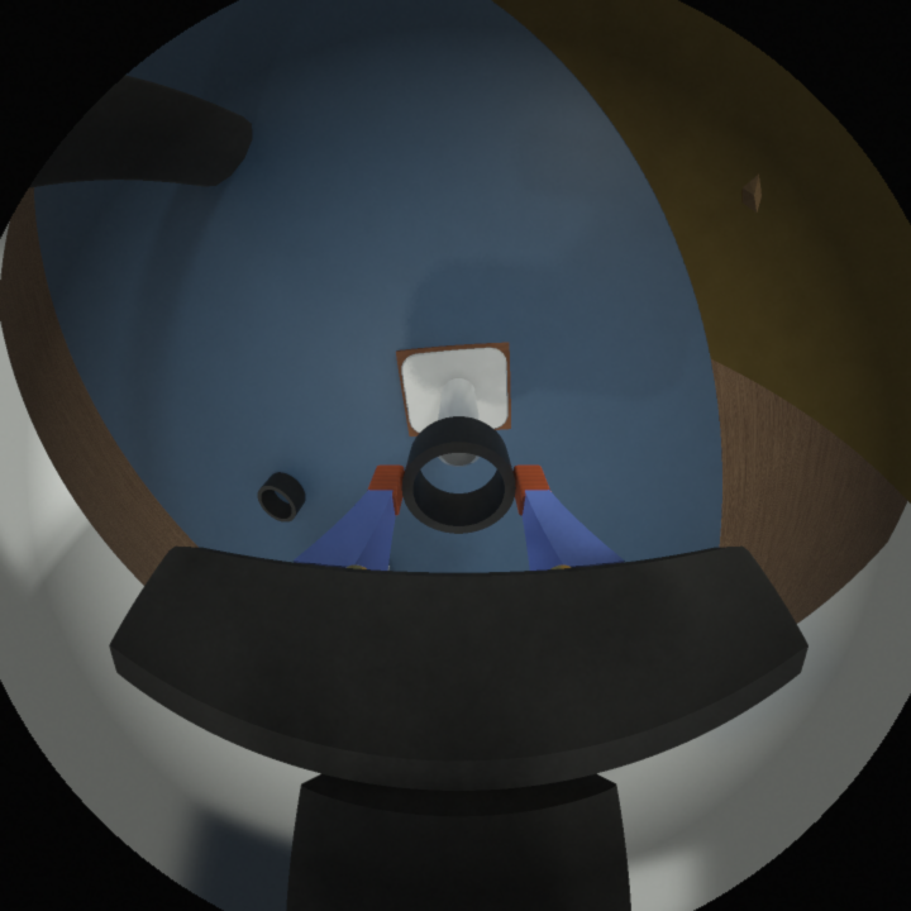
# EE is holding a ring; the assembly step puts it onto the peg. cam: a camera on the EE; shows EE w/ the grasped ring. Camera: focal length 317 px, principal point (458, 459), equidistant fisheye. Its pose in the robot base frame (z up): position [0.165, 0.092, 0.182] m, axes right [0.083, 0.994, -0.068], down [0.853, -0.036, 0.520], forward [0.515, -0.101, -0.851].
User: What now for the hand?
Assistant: It's lined up and straight, so push it straight on.
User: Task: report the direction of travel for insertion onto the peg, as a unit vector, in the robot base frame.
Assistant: [0.00, -0.07, -1.00]
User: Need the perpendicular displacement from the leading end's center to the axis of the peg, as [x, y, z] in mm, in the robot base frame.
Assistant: [-1.4, 0.2, 0.0]
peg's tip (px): (458, 448)
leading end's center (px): (458, 461)
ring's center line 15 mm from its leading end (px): (458, 484)
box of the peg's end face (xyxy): [439, 431, 478, 465]
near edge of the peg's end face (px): (458, 431)
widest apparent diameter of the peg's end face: 40 px
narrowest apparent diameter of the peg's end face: 34 px
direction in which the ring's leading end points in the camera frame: [0.00, -0.52, 0.86]
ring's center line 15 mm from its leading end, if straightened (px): (458, 484)
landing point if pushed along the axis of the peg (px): (458, 452)
